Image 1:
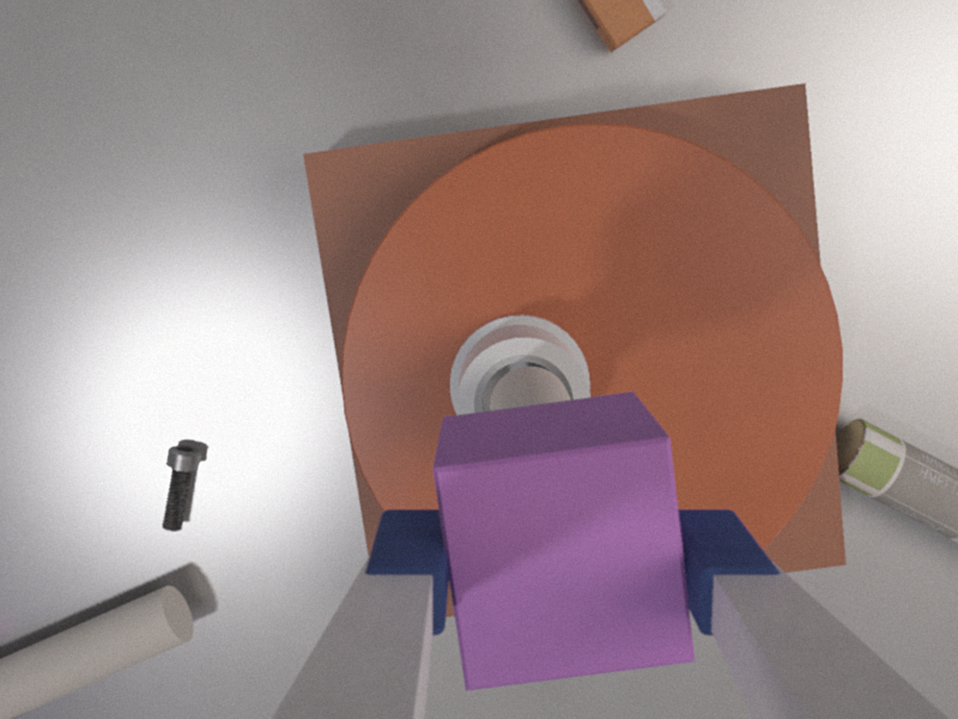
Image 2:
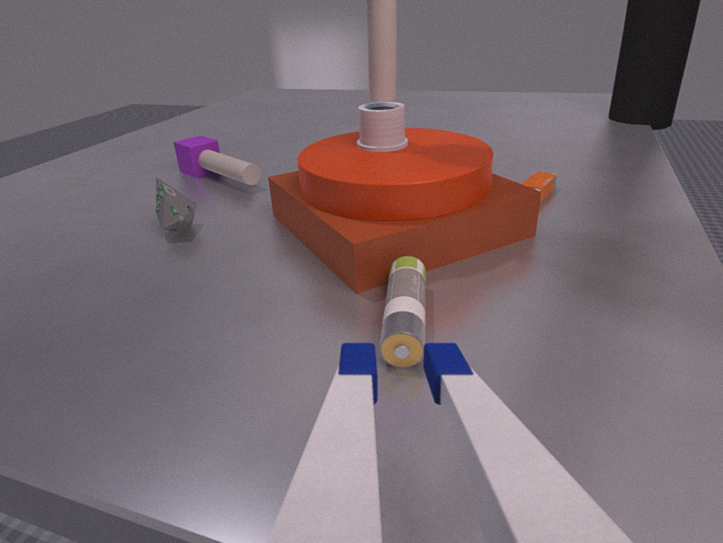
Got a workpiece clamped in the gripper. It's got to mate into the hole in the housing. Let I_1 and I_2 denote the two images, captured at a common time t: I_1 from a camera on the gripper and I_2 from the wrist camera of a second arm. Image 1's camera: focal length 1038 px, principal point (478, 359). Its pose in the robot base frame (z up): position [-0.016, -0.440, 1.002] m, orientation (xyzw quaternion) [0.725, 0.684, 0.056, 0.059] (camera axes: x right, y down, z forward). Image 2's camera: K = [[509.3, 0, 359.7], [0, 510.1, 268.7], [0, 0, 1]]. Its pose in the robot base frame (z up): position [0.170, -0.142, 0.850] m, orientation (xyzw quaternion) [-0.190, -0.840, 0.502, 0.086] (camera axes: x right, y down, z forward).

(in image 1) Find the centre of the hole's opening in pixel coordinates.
(523, 404)

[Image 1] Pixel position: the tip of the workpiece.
(529, 405)

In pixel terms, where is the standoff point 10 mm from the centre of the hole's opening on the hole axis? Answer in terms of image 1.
(525, 414)

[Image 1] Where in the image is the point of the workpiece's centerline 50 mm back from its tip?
(542, 464)

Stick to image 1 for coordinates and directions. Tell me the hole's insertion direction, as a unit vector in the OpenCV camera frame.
[0.00, -0.16, 0.99]

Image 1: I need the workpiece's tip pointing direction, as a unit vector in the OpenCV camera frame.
[0.01, -0.14, 0.99]

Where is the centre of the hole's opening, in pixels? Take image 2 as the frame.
(381, 106)

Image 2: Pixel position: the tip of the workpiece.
(382, 99)

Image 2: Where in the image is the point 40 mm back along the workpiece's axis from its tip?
(381, 26)

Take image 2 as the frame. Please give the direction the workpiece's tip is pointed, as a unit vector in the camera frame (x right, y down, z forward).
[0.03, 0.88, 0.47]

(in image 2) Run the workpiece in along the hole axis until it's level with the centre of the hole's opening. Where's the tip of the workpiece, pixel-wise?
(382, 106)

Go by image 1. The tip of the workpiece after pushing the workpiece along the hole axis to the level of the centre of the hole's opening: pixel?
(528, 401)

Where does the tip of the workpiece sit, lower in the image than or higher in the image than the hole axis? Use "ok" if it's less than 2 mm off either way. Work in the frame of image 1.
ok

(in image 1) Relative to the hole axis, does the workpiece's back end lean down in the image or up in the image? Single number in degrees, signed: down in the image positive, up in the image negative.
-1.0

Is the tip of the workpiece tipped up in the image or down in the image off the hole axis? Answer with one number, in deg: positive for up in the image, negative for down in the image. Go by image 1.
-1.0

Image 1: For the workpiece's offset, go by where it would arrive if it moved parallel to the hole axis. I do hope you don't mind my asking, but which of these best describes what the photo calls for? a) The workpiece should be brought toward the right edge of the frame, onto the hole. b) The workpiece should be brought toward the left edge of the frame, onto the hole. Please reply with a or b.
b

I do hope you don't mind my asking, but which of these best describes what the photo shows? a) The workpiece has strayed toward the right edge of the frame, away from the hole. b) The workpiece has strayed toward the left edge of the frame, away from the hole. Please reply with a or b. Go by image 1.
a

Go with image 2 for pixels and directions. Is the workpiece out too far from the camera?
No
